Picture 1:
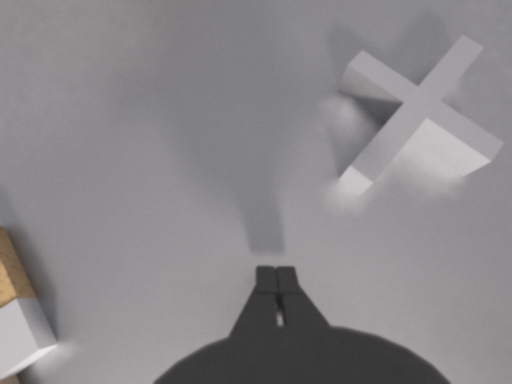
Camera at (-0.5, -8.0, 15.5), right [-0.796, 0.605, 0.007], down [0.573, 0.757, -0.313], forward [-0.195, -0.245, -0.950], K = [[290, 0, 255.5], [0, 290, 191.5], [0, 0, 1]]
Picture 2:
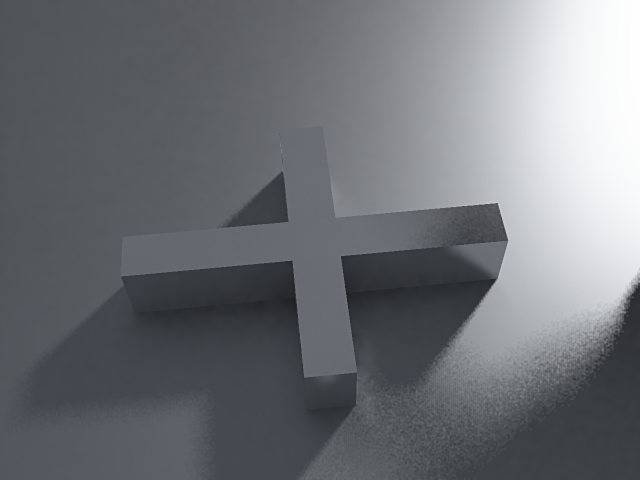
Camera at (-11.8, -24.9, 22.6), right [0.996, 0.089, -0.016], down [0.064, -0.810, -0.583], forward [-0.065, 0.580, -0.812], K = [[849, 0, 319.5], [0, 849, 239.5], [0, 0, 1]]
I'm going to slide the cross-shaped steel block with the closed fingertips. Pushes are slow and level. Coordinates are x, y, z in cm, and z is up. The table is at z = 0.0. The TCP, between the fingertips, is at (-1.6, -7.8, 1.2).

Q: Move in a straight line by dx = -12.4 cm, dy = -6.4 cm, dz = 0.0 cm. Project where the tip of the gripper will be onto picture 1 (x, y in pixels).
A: (368, 62)

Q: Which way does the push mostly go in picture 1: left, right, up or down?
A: up

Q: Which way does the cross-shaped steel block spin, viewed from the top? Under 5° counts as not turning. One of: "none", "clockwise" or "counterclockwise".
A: clockwise
